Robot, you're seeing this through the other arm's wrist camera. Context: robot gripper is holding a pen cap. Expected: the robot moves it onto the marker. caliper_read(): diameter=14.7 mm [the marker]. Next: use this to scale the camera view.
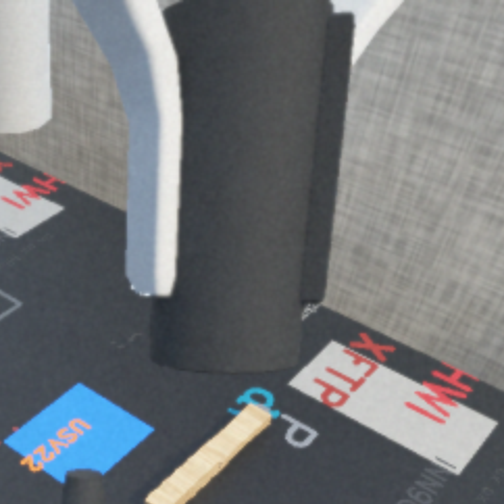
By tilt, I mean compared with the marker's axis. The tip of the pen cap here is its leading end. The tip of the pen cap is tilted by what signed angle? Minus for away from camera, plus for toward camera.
-4°

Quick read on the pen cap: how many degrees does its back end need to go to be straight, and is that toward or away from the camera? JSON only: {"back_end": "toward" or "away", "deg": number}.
{"back_end": "away", "deg": 4}

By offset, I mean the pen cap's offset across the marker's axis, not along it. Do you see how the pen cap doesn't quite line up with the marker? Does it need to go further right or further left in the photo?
It needs to go further left.

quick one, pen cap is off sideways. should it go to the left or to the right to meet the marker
to the left

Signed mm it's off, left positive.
-16.7 mm

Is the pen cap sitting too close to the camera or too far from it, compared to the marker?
Too far
